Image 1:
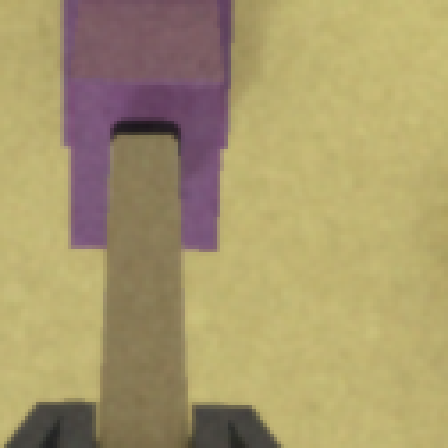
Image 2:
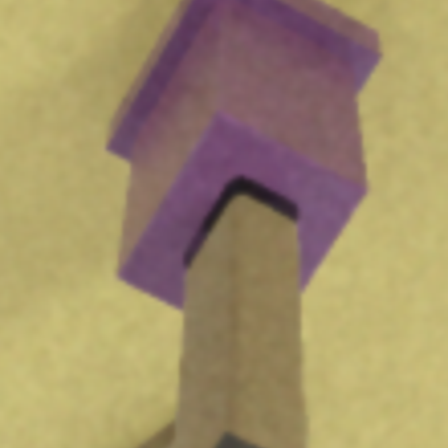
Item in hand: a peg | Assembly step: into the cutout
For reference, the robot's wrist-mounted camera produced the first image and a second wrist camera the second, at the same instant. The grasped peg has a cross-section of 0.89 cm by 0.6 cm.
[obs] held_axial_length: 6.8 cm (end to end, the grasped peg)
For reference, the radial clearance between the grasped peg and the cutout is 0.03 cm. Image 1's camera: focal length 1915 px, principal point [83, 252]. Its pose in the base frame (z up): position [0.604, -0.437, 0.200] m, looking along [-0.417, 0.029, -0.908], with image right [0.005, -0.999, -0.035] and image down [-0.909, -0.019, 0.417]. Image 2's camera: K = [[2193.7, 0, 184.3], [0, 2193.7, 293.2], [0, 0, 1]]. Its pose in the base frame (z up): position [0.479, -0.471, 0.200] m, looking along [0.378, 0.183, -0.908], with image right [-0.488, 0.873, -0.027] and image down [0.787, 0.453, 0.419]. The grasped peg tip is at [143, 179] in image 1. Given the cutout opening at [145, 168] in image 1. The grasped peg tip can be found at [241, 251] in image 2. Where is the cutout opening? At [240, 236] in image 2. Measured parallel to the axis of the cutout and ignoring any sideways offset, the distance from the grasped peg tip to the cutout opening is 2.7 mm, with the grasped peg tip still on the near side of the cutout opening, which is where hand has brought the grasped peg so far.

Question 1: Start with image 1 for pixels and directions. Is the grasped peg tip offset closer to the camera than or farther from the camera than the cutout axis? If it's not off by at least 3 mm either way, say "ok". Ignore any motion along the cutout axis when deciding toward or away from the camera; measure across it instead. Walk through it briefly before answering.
Image 1: tip at [143, 179], cutout at [145, 168]
Image 2: tip at [241, 251], cutout at [240, 236]
Let g be the gap along the axis, d the offset away from image 1's camera, and s the offset to the right in image 1
s ≈ -0.1 mm
In image 1 it looks 0.9 mm out along the axis: 0.38 g + 0.93 d = 0.9
In image 2 it looks 1.2 mm out along the axis: 0.4 g - 0.8 d - 0.45 s = 1.2
Solving: g = 2.7 mm, d = -0.1 mm
Answer: ok
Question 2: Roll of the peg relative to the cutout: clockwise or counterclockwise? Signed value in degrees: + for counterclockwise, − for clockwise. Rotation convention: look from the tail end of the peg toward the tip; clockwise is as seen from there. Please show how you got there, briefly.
Across its tip, its midline runs from [116, 178] to [171, 179]
Matched to the cutout, that would run from [116, 178] to [171, 179]
So it's rolled about 0°
Answer: 0
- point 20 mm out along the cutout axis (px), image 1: [144, 261]
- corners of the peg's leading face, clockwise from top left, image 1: [116, 137], [172, 138], [170, 219], [115, 218]
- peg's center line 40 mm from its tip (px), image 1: [142, 395]
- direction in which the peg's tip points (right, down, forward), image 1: [0.03, -0.42, 0.91]
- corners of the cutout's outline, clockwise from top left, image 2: [234, 169], [306, 207], [246, 301], [176, 264]
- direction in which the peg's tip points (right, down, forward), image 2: [0.03, -0.42, 0.91]
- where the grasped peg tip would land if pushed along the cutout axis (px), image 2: [241, 238]
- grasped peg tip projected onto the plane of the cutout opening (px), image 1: [144, 167]
